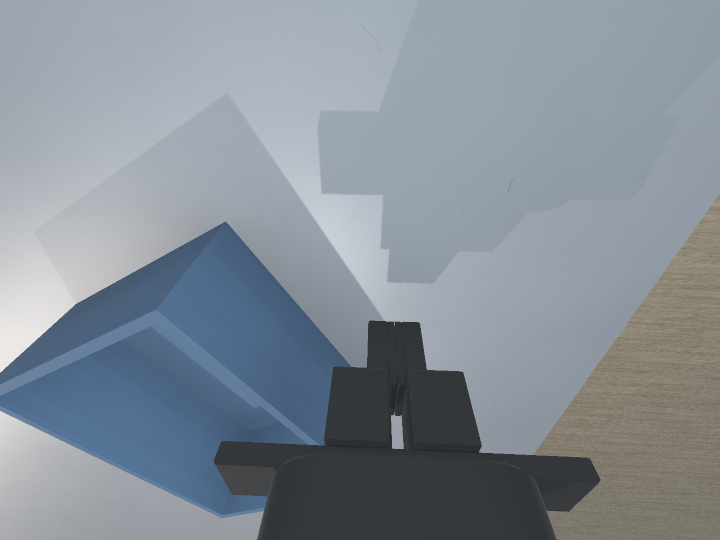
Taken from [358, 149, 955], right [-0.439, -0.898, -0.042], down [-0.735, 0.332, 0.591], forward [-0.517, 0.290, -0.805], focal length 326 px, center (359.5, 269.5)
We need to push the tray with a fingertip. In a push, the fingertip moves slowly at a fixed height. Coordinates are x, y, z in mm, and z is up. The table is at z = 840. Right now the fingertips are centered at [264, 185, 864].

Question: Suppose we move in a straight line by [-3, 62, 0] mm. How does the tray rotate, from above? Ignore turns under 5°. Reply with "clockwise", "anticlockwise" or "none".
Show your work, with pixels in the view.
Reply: The push goes from [392, 337] to [271, 377].
In the view, it goes mostly left.
The center of mass is at [228, 384]. Projected to the push's height, it's at [224, 393].
The push's line passes through the center of mass.
Pushing left, through the center of mass, slides it with almost no turn.
Answer: none
